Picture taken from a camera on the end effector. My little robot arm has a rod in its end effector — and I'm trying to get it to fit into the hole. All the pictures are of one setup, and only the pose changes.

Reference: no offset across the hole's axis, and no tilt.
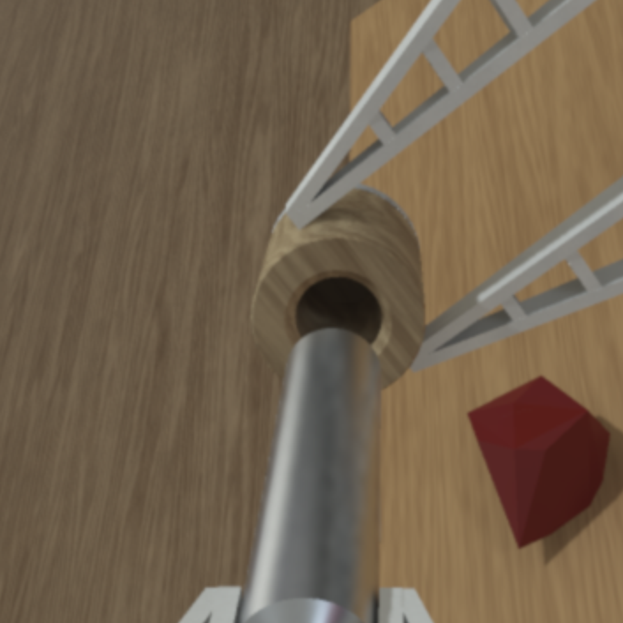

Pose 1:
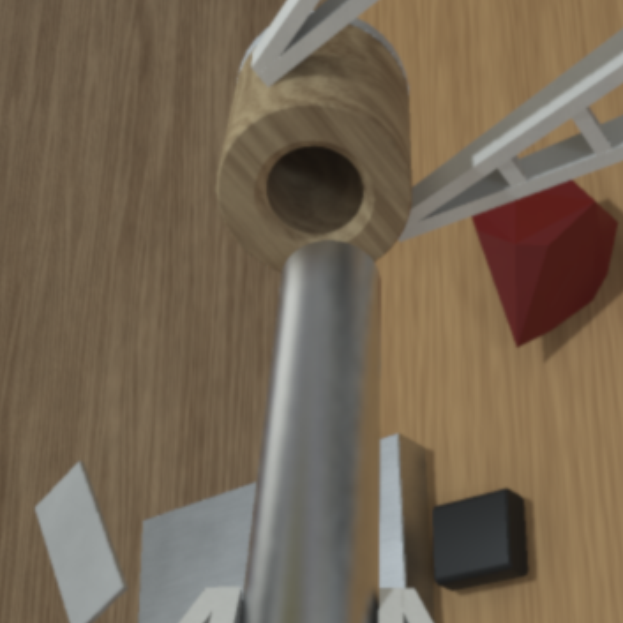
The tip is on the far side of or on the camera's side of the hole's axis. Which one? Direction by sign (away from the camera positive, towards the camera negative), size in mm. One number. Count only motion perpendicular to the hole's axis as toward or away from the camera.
5.5

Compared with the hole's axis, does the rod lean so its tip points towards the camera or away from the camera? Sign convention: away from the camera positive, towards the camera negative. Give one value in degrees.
0
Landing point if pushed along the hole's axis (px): [334, 227]
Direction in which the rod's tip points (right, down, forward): [0.01, -0.71, 0.70]

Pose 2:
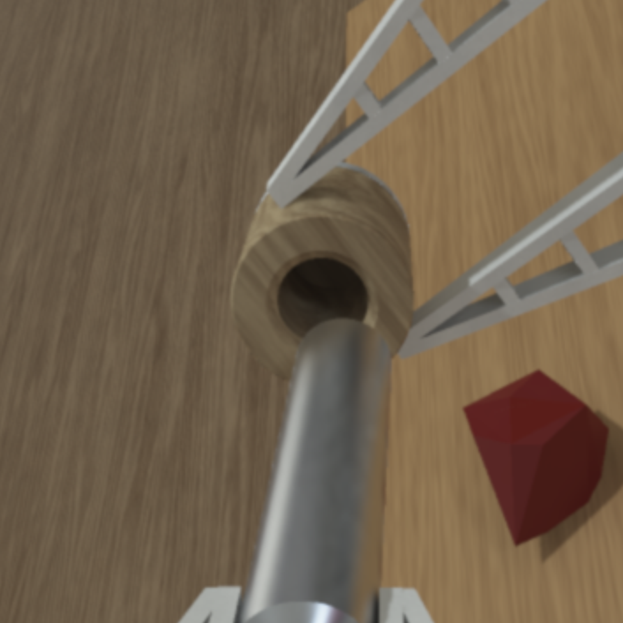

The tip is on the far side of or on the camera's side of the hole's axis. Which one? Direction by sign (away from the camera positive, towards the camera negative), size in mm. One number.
3.8

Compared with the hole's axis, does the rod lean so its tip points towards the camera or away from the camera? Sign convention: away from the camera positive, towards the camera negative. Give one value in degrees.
-2
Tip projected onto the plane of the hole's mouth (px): [346, 328]
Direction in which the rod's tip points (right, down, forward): [0.04, -0.54, 0.84]

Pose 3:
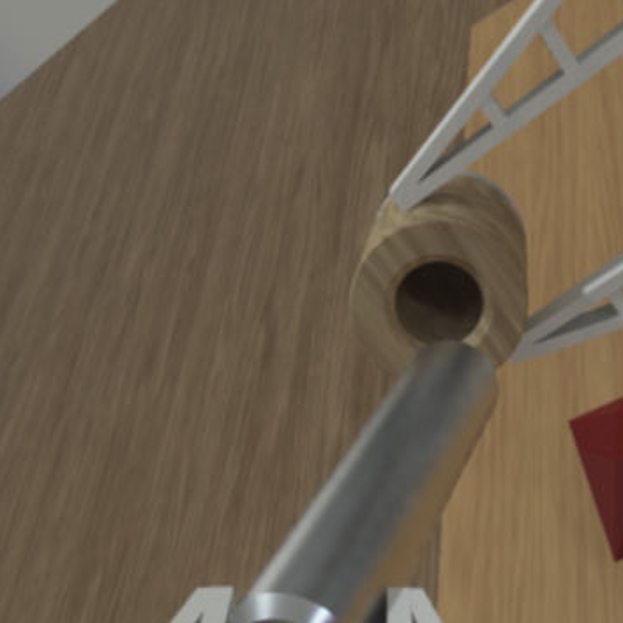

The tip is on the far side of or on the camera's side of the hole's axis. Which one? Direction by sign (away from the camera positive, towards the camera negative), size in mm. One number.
4.7
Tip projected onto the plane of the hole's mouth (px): [459, 335]
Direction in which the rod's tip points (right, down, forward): [0.29, -0.48, 0.83]

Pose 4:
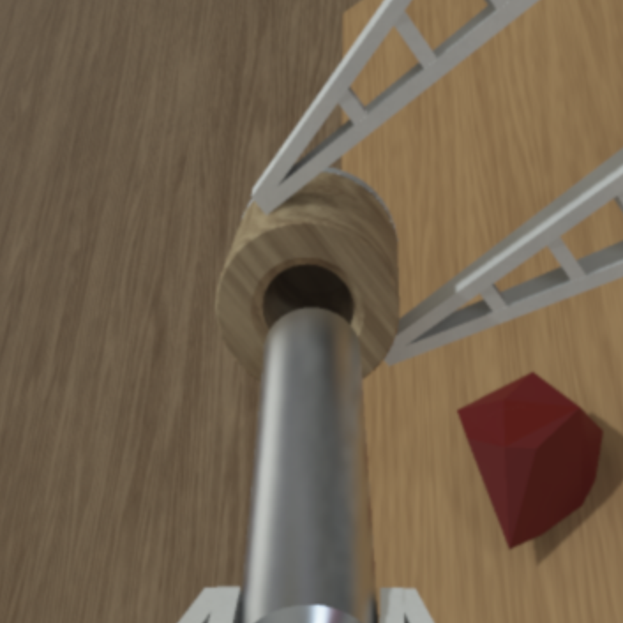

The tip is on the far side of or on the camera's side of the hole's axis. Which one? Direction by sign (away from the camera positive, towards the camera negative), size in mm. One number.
1.3

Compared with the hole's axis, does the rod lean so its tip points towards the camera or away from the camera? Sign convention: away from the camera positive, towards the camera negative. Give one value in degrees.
-3
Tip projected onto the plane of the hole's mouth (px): [316, 320]
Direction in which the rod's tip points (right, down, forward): [-0.04, -0.56, 0.83]

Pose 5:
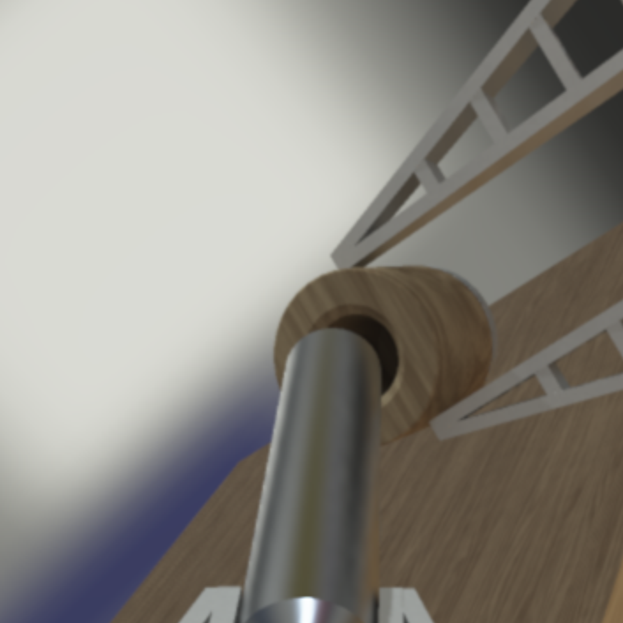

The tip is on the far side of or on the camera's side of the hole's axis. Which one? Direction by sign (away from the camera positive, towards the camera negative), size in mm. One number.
-1.7

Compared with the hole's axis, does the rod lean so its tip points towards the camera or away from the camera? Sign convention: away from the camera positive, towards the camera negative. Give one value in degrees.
17
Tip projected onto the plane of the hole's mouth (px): [362, 361]
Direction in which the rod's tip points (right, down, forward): [0.01, -0.51, 0.86]

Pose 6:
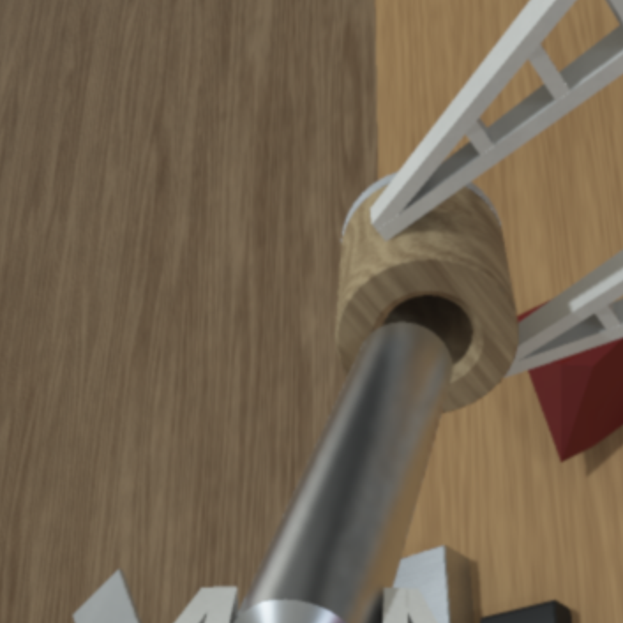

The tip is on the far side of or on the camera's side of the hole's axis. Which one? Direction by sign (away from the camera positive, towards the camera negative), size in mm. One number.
-2.9

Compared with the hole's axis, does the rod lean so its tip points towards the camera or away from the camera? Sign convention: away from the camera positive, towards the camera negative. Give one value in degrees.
8
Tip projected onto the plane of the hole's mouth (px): [405, 327]
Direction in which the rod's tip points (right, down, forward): [0.18, -0.53, 0.83]
